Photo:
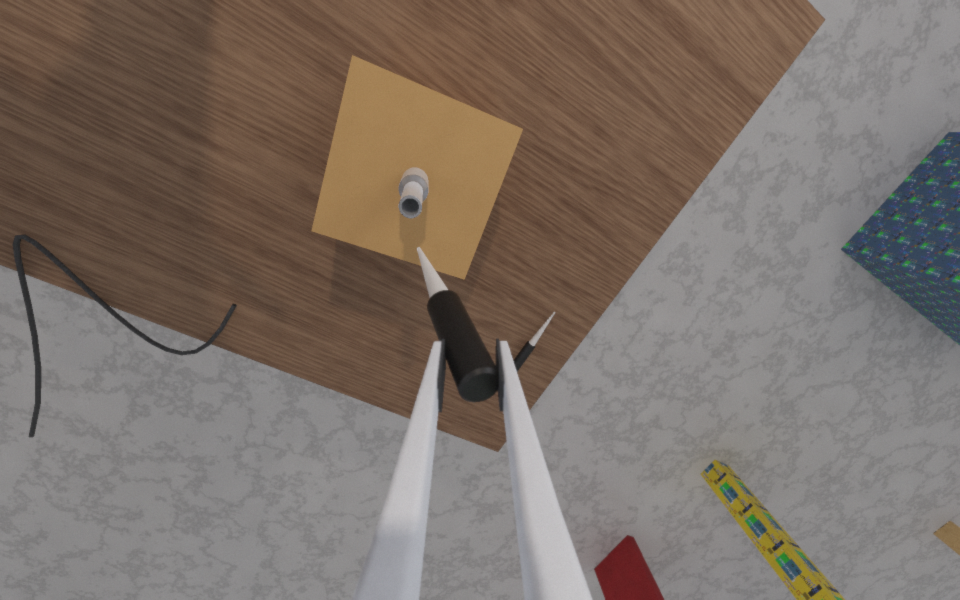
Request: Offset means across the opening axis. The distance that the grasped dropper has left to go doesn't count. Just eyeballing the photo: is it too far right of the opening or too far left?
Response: It's too far right.
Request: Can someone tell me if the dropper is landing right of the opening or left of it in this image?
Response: It's landing right of it.
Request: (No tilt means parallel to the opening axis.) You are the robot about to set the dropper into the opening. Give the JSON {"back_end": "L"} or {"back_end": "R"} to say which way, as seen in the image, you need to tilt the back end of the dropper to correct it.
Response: {"back_end": "L"}
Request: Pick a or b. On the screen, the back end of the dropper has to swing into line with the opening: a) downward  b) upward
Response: b
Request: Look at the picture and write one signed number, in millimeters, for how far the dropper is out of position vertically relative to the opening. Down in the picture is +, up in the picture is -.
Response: +11.9 mm
